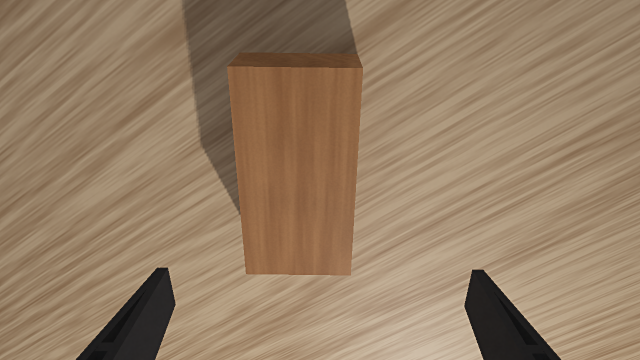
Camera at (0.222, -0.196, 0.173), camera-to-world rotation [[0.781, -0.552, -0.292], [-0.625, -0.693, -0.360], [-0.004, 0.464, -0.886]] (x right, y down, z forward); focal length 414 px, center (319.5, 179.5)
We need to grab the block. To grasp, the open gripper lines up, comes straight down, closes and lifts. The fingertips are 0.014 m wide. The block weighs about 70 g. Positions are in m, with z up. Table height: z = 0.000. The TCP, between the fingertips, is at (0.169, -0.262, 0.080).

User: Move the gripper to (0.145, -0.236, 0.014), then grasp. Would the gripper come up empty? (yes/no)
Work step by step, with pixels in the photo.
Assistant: Open fingertips: (137, 169) and (339, 170)
Their height above the table: 0.014 m
Way in: a finger hits the block at (348, 198).
Answer: yes

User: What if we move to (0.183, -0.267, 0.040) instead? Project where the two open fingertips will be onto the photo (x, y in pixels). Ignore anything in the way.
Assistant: (242, 201) and (475, 202)

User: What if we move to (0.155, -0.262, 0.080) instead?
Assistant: (141, 307) and (428, 309)

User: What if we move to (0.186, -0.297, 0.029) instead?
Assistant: (301, 231) and (508, 232)

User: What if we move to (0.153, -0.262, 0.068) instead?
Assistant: (152, 284) and (416, 285)

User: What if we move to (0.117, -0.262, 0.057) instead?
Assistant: (99, 308) and (328, 310)

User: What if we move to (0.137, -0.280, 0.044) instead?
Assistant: (179, 288) and (392, 290)

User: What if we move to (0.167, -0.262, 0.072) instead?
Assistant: (176, 271) and (455, 273)
